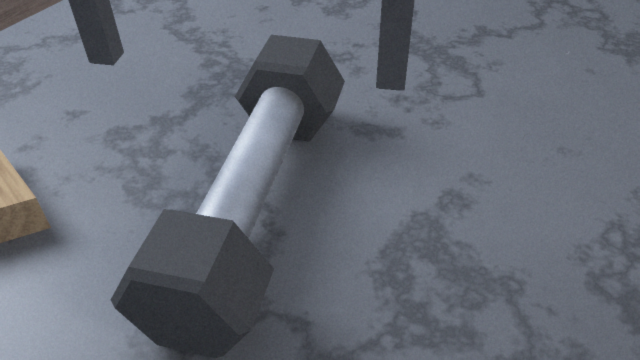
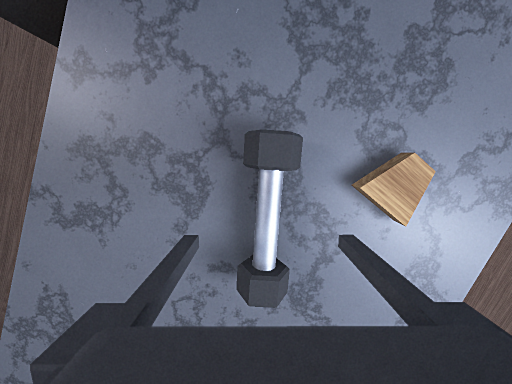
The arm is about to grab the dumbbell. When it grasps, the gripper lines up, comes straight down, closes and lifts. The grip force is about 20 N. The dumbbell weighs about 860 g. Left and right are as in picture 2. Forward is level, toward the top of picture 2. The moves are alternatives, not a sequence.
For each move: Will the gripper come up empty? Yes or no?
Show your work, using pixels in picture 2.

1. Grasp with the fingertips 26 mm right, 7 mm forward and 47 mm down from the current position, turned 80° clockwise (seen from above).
Open fingertips: (283, 160) and (299, 263)
Their height above the table: 28 mm
Way in: a finger hits the dumbbell at (282, 160).
Answer: Yes

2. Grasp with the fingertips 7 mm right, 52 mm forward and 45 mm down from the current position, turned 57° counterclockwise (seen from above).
Open fingertips: (243, 213) and (307, 118)
Their height above the table: 30 mm
Way in: clear.
The fingers overlap it by 17 mm from their tips.
They meet a corner or a slope.
That's too steep for friction to hold.
Answer: Yes
